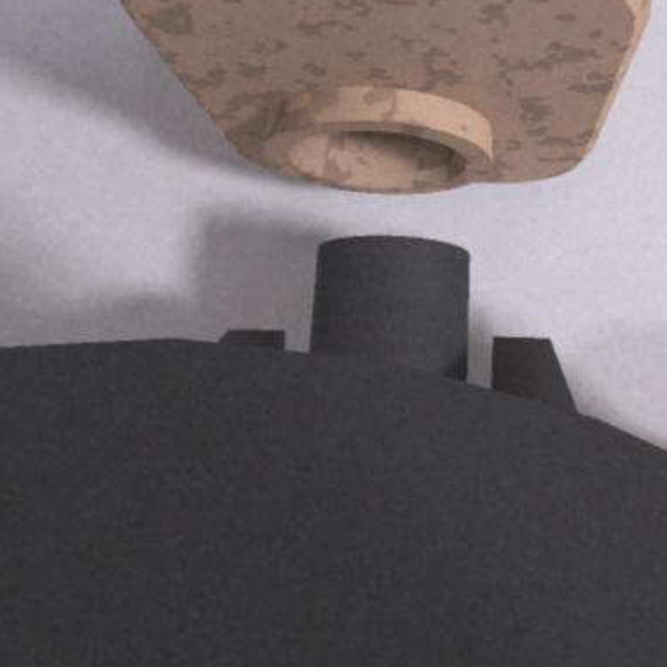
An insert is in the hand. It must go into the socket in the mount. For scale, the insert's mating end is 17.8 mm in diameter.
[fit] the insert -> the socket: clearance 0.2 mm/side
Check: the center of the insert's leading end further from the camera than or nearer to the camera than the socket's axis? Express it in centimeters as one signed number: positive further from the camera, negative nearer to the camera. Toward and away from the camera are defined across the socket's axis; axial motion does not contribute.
+0.07

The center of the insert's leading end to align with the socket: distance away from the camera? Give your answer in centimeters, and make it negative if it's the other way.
-0.07

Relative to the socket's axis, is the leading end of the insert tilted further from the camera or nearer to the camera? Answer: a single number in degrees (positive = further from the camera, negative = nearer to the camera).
0
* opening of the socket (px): [378, 162]
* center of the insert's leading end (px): [394, 253]
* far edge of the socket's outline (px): [378, 184]
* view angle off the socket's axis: 72 degrees
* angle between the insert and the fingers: 57 degrees
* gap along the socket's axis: 1.09 cm
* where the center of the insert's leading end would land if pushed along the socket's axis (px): [398, 165]
